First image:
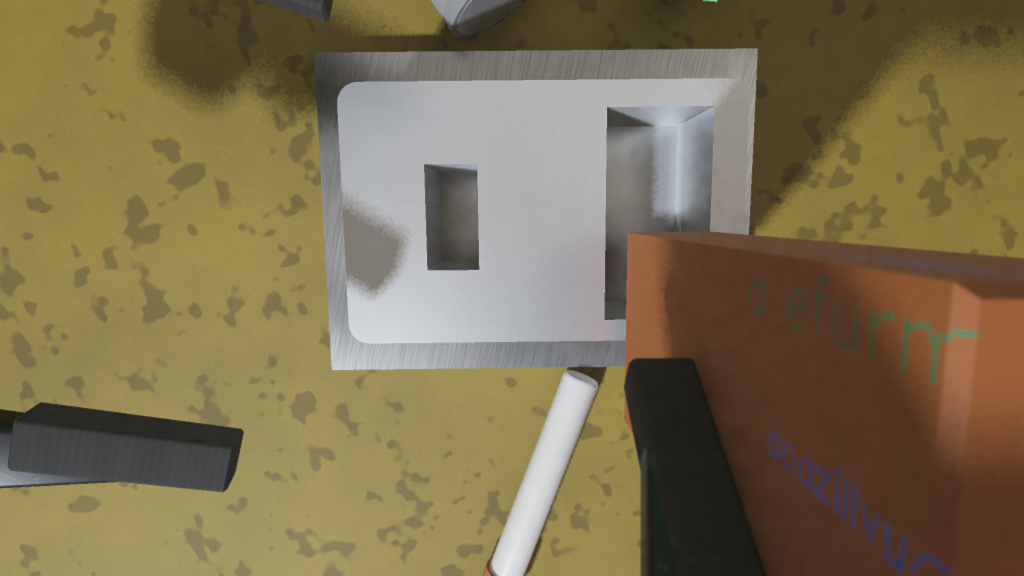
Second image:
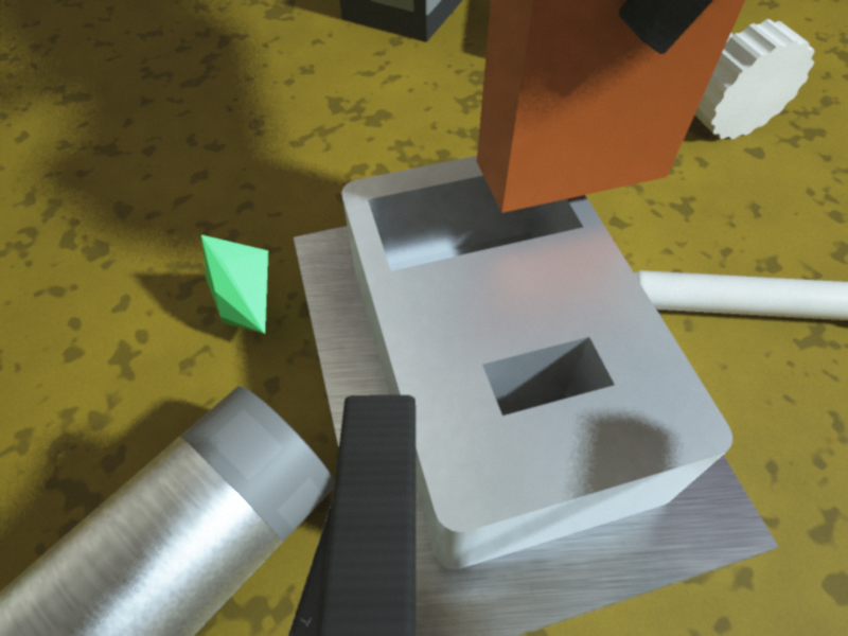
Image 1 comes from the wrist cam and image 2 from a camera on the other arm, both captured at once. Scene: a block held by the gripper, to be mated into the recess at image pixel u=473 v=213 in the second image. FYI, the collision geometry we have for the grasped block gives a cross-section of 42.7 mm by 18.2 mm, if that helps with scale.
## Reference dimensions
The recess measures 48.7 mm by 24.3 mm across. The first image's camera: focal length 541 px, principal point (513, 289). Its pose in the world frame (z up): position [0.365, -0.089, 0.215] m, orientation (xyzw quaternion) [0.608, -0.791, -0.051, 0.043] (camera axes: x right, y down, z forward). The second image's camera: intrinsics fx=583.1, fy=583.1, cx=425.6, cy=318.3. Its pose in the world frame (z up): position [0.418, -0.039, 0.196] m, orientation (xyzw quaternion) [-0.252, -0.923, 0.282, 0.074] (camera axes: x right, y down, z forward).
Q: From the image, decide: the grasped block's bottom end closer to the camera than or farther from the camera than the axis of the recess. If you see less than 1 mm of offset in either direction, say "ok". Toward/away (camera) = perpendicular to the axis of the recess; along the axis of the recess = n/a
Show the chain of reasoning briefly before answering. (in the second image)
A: The second image: leading end at (569, 172), recess at (473, 213)
The first image: leading end at (665, 326), recess at (658, 215)
Let g be the gap along the axis, d the offset away from the second image's camera, and s the offset to the right in the second image
s ≈ 21.7 mm
In the second image it looks 11.7 mm out along the axis: 0.7 g + 0.71 d - 0.07 s = 11.7
In the first image it looks 2.3 mm out along the axis: 0.26 g + 0.85 d - 0.45 s = 2.3
Solving: g = 6.5 mm, d = 12.2 mm
Answer: farther
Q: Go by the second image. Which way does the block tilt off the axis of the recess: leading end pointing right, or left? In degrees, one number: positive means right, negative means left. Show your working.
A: Leading end at (569, 172)
30 mm back along its center line: (599, 59)
If it were straight, that would be at (599, 60)
The difference has a component of 0.2 px right
At about 4.98 px/mm, that's 0.2 / 4.98 = 0.0 mm
Its rear end leans asin(0.0 / 30) = 0° that way
Answer: 0
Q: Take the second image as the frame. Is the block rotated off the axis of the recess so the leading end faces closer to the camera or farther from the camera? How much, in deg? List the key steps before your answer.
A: Leading end at (569, 172)
30 mm back along its center line: (599, 59)
If it were straight, that would be at (599, 60)
The difference has a component of 0.5 px farther from the camera
At about 2.79 px/mm, that's 0.5 / 2.79 = 0.2 mm
Its rear end leans asin(0.2 / 30) = 0° that way
Answer: 0°
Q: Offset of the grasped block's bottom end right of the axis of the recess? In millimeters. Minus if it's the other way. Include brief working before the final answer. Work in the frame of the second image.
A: Leading end at (569, 172), recess at (473, 213)
Gap along the axis ≈ 6.5 mm
Pushed straight in, it lands at (564, 191)
Its miss has a component of 86.1 px right
Scale that way ≈ 3.98 px/mm
Offset = 86.1 / 3.98 = 21.6 mm
Answer: 21.6
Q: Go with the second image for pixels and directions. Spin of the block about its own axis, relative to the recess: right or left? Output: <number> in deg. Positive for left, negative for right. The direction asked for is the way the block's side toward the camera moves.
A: 0
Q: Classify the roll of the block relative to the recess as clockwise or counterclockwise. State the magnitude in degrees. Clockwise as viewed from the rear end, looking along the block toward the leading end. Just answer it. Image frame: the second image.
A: 0°
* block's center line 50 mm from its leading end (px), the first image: (773, 403)
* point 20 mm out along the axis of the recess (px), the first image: (686, 215)
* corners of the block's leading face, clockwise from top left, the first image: (630, 236), (704, 235), (698, 413), (627, 414)
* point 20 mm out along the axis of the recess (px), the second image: (479, 149)
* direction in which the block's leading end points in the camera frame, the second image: [0.00, 0.56, 0.83]
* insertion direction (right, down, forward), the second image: [0.00, 0.56, 0.83]
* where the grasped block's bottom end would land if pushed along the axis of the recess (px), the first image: (657, 321)
